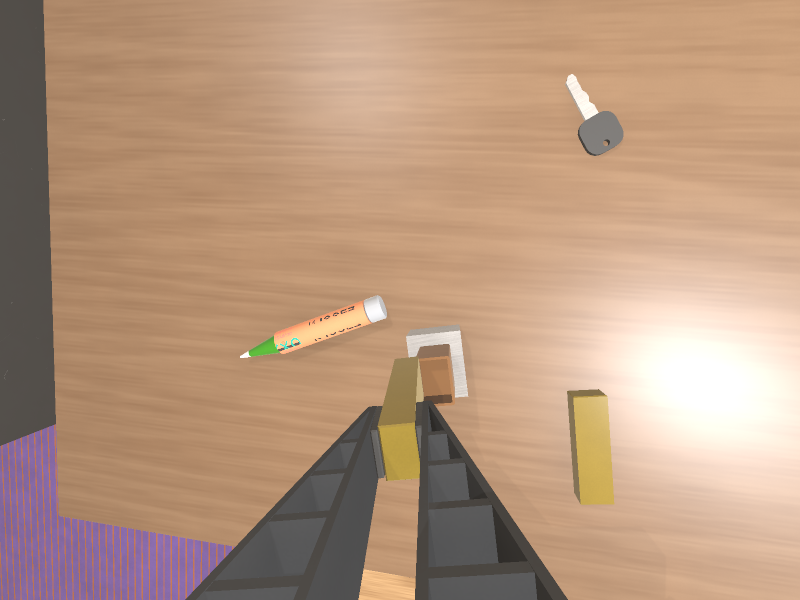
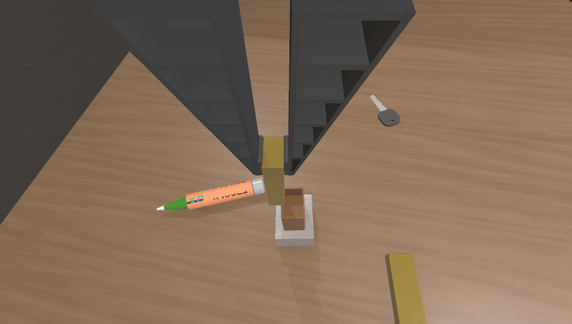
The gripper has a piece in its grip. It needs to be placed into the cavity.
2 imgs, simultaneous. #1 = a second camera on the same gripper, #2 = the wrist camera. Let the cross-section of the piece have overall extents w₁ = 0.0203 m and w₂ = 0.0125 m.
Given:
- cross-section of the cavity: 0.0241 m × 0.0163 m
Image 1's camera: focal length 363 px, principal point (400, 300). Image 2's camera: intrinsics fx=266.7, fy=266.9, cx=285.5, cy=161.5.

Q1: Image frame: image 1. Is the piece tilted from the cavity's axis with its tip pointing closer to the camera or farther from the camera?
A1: closer

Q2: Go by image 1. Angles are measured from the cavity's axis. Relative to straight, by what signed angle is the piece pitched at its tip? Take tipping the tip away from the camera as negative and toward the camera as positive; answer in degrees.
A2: +3°

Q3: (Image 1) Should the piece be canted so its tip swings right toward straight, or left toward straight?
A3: Right

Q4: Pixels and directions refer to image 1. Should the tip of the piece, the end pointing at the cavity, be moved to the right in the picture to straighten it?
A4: Yes
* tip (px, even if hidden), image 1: (409, 375)
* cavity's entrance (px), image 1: (434, 382)
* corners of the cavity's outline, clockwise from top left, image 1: (416, 361), (447, 358), (452, 402), (422, 404)
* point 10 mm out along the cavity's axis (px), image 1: (433, 388)
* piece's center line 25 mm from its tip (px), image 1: (406, 395)
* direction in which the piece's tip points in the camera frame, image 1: [0.07, -0.16, 0.99]
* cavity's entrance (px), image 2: (292, 202)
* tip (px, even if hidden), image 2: (276, 193)
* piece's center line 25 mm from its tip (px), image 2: (275, 182)
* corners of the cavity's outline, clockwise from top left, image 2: (282, 189), (302, 188), (303, 216), (282, 216)
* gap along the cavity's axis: 4.6 mm
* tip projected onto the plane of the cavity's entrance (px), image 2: (277, 195)
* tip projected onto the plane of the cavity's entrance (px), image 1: (410, 373)
